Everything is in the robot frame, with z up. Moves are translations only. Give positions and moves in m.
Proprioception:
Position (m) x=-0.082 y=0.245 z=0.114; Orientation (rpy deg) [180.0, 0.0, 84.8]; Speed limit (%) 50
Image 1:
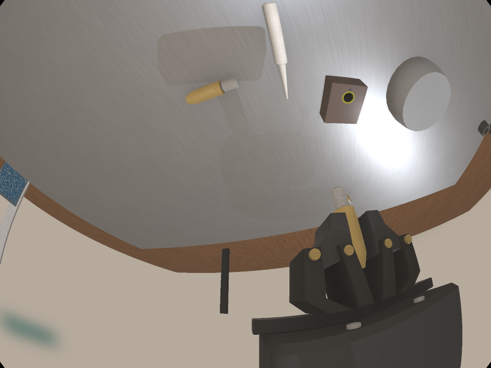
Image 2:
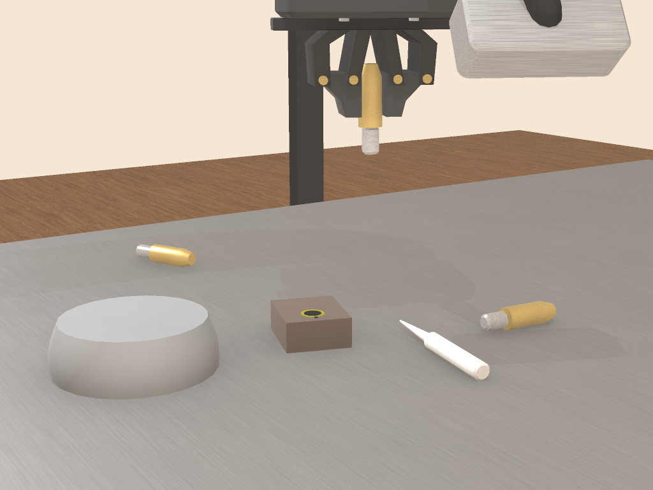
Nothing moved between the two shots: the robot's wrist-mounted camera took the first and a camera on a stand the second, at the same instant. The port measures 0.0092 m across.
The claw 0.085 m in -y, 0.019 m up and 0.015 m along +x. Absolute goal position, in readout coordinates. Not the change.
x=-0.067 y=0.160 z=0.133
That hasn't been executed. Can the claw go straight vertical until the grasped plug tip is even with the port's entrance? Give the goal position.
x=-0.082 y=0.245 z=0.036
